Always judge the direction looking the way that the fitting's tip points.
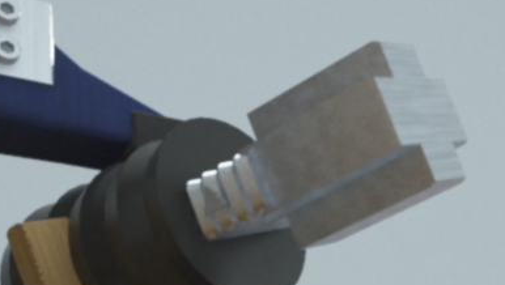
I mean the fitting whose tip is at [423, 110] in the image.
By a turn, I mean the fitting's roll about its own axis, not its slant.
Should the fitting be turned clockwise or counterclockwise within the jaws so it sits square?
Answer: counterclockwise
